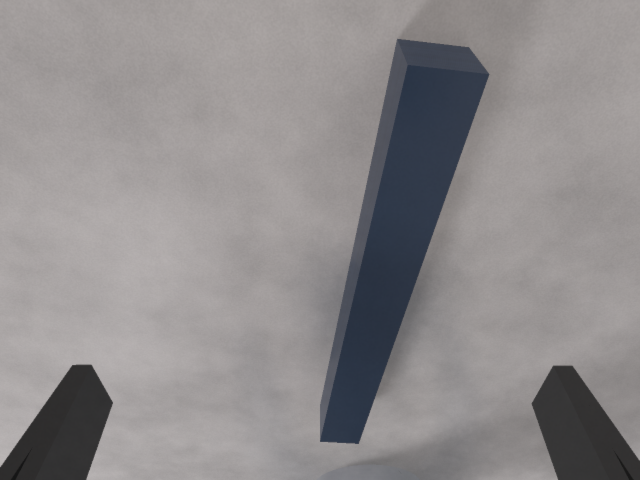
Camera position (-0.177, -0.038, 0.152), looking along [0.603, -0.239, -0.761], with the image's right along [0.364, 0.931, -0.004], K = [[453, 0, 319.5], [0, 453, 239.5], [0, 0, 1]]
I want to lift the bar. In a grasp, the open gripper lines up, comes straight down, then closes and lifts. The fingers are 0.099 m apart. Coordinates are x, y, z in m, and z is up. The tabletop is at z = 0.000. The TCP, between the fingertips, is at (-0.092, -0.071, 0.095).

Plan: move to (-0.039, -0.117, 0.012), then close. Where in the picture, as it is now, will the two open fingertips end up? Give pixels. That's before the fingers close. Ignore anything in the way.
(163, 303) and (377, 303)

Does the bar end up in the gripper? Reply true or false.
false

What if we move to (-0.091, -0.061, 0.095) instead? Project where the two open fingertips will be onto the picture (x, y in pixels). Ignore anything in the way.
(142, 380) and (587, 380)

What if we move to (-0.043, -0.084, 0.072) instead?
(189, 406) and (483, 406)

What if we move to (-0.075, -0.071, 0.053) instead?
(185, 297) and (495, 297)
